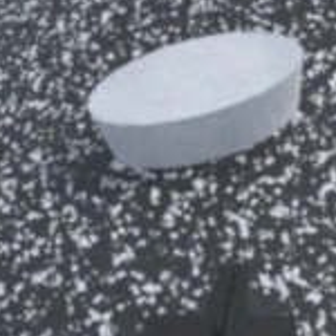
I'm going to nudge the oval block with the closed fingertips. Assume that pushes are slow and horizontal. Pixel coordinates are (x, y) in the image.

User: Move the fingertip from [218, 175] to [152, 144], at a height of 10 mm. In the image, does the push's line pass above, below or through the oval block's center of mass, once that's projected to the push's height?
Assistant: Below it

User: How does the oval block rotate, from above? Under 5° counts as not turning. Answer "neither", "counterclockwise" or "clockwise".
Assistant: clockwise
